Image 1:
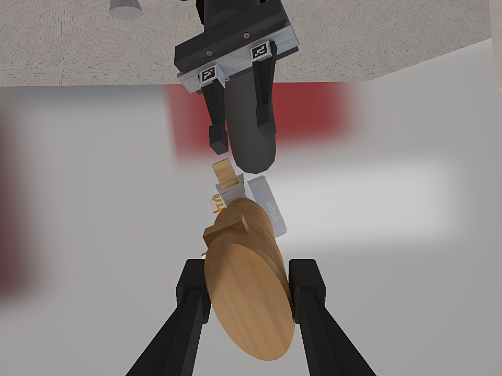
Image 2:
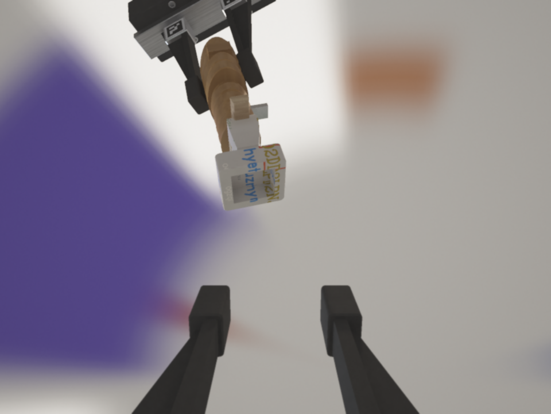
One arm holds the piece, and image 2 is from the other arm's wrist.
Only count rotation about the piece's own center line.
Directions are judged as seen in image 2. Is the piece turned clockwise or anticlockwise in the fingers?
clockwise
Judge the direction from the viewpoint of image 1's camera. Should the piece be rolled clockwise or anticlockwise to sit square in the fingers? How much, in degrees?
clockwise, 23 deg
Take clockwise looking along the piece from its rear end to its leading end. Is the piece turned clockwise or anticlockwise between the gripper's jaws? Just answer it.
anticlockwise
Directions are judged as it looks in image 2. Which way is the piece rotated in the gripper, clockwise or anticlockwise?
clockwise
